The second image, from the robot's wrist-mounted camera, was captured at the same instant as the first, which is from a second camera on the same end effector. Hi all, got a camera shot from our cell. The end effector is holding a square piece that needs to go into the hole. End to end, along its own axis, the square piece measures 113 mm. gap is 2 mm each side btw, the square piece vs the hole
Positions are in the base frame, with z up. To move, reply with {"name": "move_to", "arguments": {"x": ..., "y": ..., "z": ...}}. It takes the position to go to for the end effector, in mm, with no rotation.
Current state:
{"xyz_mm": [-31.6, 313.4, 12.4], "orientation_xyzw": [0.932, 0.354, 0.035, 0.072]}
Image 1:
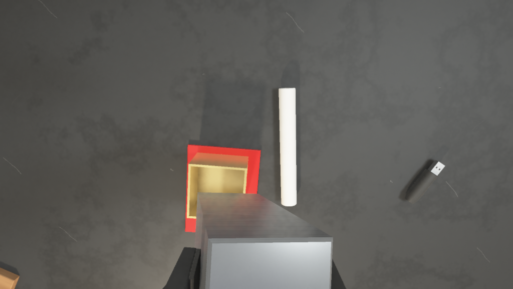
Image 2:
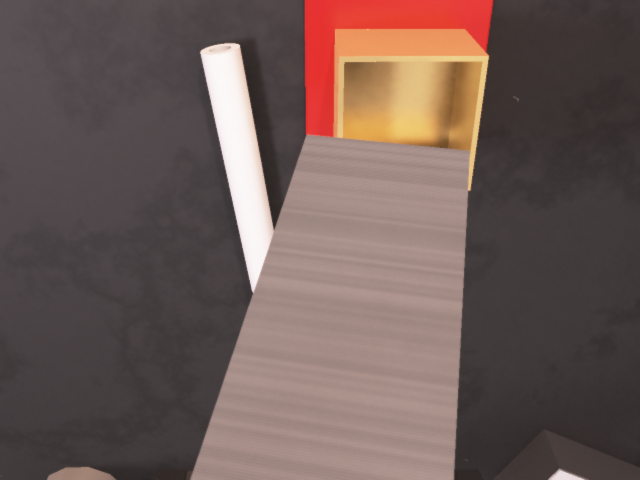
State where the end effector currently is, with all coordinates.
[-31.6, 313.4, 12.4]
